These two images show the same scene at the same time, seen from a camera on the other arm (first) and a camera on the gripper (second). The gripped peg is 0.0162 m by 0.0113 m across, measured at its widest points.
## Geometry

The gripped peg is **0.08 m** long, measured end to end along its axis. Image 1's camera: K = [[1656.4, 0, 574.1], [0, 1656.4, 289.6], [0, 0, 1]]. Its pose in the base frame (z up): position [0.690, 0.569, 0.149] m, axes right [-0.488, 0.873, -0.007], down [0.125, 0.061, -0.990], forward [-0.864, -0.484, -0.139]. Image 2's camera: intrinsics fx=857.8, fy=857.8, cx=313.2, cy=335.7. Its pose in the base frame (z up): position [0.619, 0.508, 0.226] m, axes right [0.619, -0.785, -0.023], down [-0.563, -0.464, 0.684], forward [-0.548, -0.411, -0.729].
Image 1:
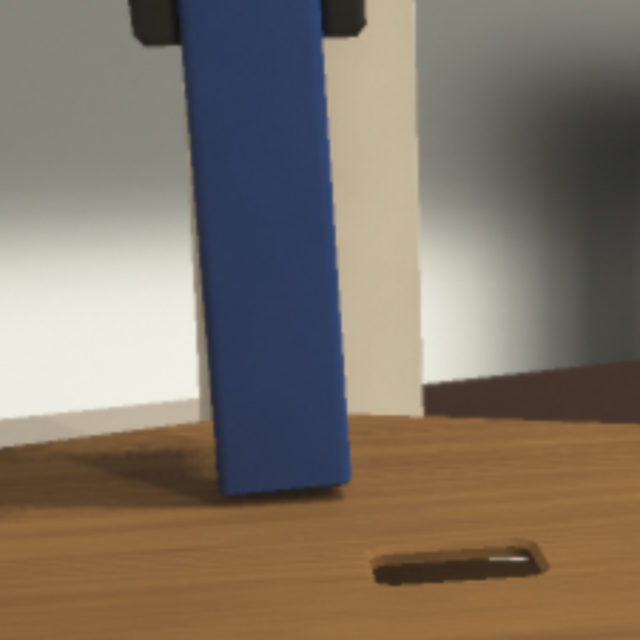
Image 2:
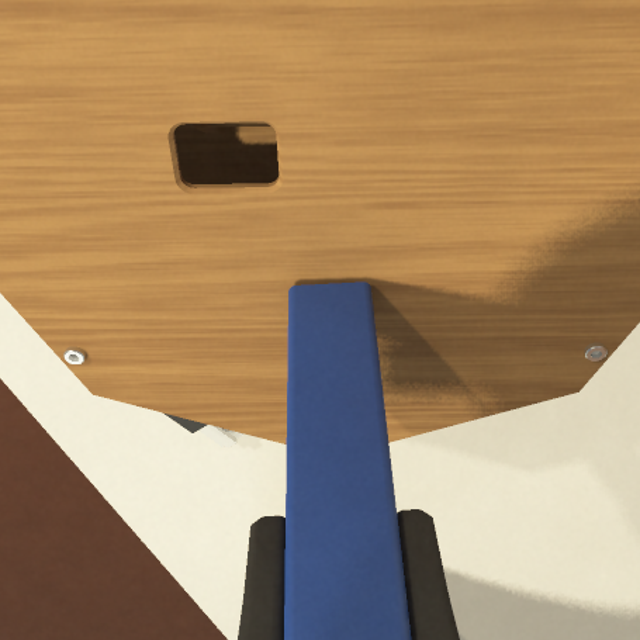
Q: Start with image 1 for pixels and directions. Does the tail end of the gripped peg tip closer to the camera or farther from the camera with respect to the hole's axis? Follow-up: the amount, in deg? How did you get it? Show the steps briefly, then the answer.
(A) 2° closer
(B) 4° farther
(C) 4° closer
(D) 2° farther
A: If it were straight, the gripped peg would be seen about 76° from end-on
It's seen about 72° from end-on
Its tail end leans 76 - 72 = 4° closer to the camera, so its leading end points farther from the camera
Answer: C

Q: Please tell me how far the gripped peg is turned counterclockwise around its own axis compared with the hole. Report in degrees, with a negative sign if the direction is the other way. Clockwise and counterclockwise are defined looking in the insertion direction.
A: 1

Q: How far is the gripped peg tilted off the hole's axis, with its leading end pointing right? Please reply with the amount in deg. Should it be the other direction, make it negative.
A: 2

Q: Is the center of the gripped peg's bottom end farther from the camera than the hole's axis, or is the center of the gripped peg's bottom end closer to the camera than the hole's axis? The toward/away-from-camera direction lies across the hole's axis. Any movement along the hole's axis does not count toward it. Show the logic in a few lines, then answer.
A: Image 1: leading end at (284, 478), hole at (455, 560)
Image 2: leading end at (330, 305), hole at (226, 158)
Let g be the gap along the axis, d the offset away from image 1's camera, and s the offset to the right in image 1
s ≈ -19.5 mm
In image 1 it looks 10.8 mm out along the axis: 0.96 g + 0.29 d + 0.02 s = 10.8
In image 2 it looks 24.0 mm out along the axis: 0.53 g + 0.83 d + 0.17 s = 24.0
Solving: g = 2.1 mm, d = 31.6 mm
Answer: Farther
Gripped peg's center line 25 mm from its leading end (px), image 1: (269, 283)
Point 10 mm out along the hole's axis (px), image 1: (453, 470)
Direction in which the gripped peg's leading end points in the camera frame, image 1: [0.03, 0.98, 0.21]
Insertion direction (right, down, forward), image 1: [0.01, 0.99, 0.14]
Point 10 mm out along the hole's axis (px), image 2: (220, 190)
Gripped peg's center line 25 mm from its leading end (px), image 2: (334, 390)
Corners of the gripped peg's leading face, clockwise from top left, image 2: (290, 286), (368, 282), (369, 323), (294, 327)
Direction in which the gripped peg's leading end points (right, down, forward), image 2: [-0.02, -0.63, 0.78]
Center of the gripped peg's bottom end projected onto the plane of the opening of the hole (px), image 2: (330, 299)
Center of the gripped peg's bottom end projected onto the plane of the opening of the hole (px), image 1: (284, 493)

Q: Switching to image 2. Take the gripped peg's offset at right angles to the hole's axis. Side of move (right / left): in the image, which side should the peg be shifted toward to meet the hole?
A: Left

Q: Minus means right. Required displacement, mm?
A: 21.5 mm

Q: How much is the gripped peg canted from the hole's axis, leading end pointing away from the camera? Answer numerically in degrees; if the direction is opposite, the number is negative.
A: 4

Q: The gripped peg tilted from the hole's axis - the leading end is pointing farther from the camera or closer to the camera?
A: Farther
